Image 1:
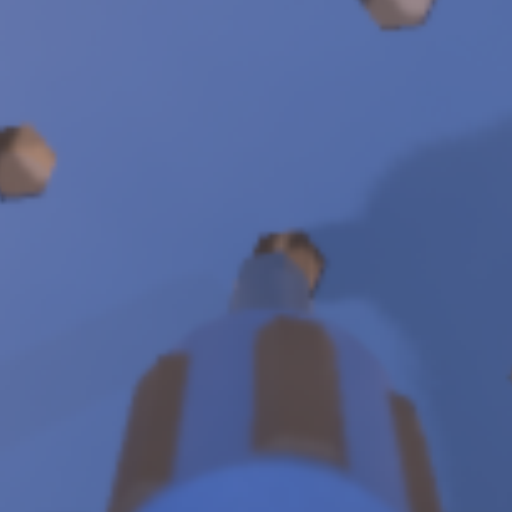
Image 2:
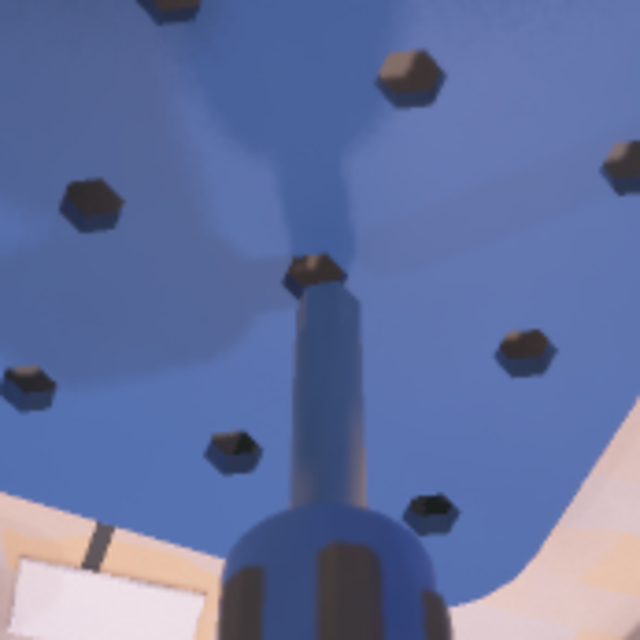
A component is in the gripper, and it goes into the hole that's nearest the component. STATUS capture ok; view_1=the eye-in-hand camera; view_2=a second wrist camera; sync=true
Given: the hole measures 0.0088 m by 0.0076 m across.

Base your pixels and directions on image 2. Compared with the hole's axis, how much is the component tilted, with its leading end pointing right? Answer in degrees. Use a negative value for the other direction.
-1
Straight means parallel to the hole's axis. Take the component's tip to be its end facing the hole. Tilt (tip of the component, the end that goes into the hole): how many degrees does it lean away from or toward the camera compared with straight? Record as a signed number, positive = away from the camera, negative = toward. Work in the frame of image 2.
3°
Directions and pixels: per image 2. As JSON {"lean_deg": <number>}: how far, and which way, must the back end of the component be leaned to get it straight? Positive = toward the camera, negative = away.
{"lean_deg": -3}
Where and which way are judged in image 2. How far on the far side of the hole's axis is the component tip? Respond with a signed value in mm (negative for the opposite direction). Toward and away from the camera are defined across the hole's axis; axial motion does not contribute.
-1
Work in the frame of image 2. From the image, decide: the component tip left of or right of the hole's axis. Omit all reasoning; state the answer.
Right
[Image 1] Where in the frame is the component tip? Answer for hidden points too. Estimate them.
(270, 286)
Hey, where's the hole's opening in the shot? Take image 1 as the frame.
(286, 268)
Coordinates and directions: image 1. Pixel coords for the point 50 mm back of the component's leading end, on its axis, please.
(269, 426)
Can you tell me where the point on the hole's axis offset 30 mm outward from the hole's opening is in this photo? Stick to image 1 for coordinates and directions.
(294, 322)
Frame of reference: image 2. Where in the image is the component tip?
(327, 305)
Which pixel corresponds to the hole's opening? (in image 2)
(314, 280)
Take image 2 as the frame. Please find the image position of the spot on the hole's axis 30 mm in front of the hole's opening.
(308, 421)
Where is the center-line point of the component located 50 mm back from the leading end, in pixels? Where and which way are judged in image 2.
(328, 561)
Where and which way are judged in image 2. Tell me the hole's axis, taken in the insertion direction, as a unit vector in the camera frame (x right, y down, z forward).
[0.02, -0.69, 0.72]
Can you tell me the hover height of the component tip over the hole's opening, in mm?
7 mm
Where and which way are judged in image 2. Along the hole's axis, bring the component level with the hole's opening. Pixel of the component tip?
(328, 275)
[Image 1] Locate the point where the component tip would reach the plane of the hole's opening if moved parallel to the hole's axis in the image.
(269, 275)
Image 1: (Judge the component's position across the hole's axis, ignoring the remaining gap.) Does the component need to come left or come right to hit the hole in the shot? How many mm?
Right, 2 mm
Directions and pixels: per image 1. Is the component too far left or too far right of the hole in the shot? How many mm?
Left, 2 mm
